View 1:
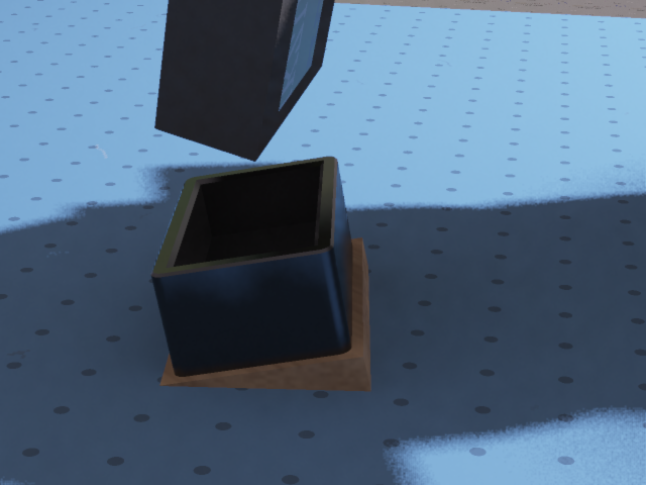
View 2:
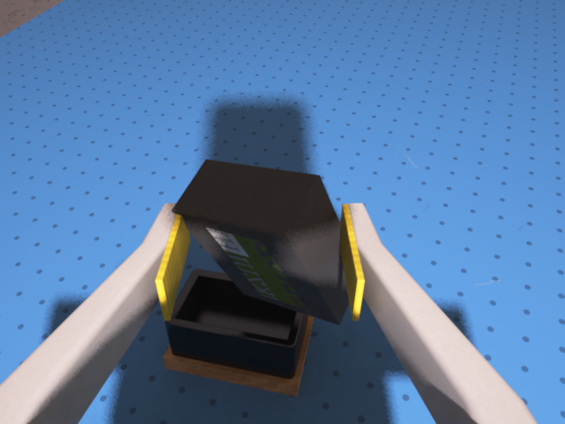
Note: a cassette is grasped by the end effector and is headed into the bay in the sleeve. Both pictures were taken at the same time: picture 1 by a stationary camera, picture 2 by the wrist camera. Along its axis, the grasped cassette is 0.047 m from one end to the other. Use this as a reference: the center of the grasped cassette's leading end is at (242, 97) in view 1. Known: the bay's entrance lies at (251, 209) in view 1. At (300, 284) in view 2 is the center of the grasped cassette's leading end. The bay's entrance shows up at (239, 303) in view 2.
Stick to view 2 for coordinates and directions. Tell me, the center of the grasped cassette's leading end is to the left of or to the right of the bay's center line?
right

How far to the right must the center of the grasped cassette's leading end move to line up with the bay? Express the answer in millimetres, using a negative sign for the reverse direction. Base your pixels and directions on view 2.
-20.2

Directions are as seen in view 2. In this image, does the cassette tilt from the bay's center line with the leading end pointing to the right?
yes

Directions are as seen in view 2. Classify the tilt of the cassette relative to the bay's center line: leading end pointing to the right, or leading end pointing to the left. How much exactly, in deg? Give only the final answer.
right, 20.4°

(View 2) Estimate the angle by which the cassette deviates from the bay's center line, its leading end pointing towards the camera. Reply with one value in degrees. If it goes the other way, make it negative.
-15.2

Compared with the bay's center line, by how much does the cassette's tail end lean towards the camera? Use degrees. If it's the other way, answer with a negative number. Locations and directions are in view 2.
15.2

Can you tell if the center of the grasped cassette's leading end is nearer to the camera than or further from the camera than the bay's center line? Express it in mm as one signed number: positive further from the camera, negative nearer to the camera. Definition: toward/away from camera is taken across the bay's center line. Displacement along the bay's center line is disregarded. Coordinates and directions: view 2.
-4.9

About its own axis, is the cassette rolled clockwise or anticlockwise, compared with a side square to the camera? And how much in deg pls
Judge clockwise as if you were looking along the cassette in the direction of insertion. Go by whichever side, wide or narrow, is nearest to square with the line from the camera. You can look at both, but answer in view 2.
anticlockwise, 35.8°

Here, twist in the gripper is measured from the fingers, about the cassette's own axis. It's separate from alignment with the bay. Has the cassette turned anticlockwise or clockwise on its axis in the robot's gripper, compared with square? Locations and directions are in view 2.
clockwise

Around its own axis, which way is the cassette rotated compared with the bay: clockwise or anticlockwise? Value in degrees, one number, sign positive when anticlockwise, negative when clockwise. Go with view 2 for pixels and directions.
-16.6

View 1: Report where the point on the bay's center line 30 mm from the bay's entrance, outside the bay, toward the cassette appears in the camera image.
(213, 24)

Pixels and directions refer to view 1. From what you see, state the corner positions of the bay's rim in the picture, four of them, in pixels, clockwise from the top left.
(199, 180), (319, 161), (313, 244), (171, 265)

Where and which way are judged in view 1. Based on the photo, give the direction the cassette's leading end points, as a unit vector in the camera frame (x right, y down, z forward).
[-0.17, 0.78, 0.60]

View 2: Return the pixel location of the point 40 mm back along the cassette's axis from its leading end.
(251, 209)

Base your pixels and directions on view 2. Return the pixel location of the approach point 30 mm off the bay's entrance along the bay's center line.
(233, 233)

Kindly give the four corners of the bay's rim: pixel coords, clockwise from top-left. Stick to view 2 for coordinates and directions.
(198, 274), (300, 291), (287, 338), (174, 316)

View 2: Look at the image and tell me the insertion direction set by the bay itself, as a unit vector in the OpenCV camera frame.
[0.00, 0.80, 0.59]

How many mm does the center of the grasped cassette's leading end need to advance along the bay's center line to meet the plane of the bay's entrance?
12.8 mm

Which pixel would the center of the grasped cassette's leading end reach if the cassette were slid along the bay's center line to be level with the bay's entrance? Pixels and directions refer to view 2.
(299, 312)

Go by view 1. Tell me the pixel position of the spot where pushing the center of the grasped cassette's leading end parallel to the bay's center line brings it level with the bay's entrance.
(256, 168)

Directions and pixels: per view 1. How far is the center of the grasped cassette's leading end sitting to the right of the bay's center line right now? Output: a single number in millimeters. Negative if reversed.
2.2
